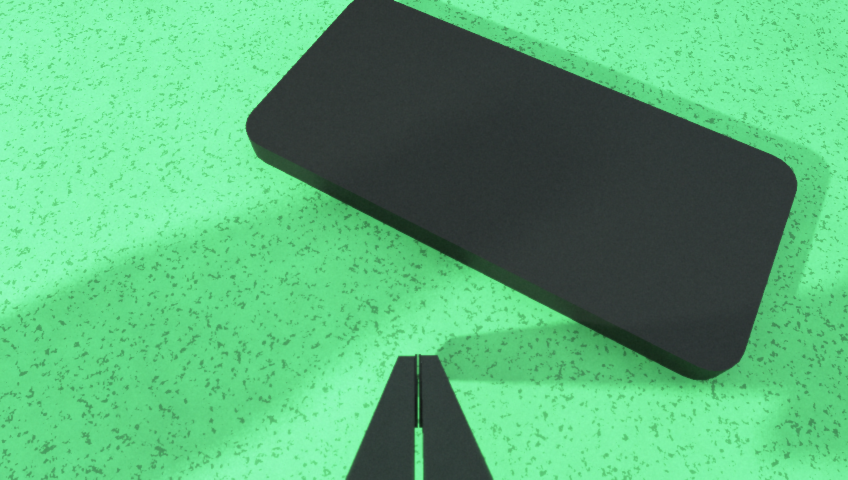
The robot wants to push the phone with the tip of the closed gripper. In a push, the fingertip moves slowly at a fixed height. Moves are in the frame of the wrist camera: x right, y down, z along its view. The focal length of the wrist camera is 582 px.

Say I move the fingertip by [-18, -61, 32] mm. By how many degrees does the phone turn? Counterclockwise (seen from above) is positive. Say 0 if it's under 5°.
-15

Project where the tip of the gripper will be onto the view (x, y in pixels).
[358, 143]

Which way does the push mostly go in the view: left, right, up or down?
up

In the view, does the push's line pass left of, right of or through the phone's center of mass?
Left of it
